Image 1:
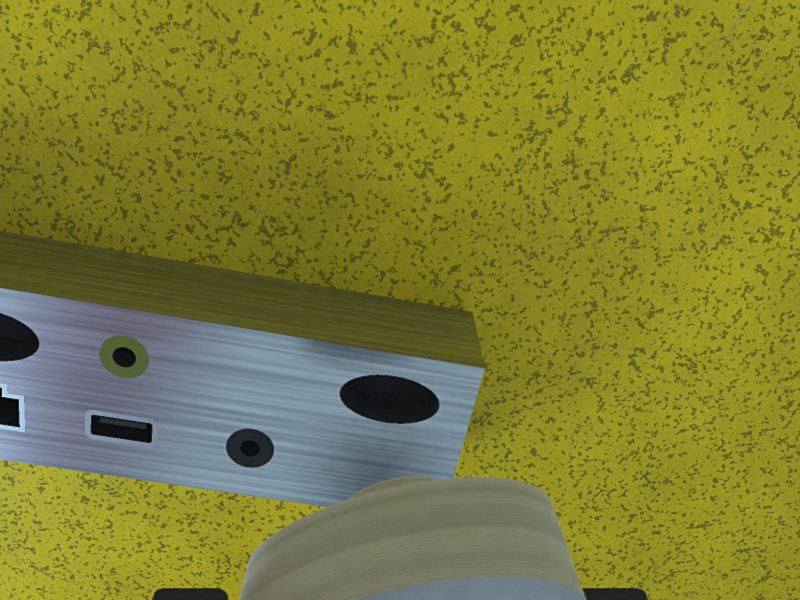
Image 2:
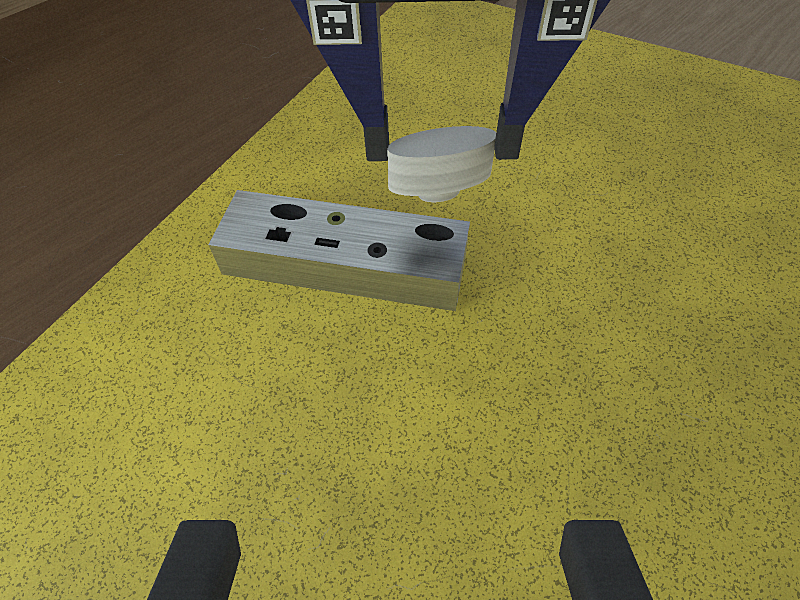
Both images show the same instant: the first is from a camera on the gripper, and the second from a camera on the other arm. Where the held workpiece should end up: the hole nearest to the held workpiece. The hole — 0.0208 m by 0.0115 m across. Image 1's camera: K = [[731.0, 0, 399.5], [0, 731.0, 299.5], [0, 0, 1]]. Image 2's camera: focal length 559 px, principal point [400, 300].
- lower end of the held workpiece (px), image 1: [396, 505]
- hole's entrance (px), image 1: [389, 399]
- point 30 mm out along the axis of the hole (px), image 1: [388, 498]
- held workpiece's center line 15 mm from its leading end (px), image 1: [398, 567]
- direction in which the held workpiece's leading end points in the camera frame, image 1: [-0.03, -0.37, 0.93]
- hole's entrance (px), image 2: [434, 232]
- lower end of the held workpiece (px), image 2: [439, 194]
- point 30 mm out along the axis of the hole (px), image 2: [436, 190]
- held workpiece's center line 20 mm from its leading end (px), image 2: [441, 160]
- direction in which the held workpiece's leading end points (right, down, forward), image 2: [0.00, 0.63, 0.78]
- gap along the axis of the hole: 29 mm
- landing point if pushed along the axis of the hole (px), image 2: [436, 235]
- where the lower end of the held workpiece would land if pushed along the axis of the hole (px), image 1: [396, 407]
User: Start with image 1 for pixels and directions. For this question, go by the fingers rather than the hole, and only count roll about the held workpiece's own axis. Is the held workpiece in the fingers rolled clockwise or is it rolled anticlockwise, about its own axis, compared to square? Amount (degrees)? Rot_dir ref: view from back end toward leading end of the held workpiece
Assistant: 16 degrees anticlockwise
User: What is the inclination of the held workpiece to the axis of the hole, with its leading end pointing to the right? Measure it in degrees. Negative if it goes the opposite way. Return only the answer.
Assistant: -1
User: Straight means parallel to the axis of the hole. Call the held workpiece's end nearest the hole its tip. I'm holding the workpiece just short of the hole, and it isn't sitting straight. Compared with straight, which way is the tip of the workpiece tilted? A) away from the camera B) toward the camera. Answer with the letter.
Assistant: A
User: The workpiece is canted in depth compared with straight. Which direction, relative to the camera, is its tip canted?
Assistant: Away from the camera
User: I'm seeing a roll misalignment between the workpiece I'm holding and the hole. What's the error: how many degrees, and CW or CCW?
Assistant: 26° CCW
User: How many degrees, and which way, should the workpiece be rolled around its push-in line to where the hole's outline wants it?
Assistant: 26° clockwise.
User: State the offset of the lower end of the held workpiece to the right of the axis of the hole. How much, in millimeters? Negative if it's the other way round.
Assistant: 1
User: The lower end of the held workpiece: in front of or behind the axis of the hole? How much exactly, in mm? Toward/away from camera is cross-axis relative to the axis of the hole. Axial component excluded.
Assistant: 2 mm behind
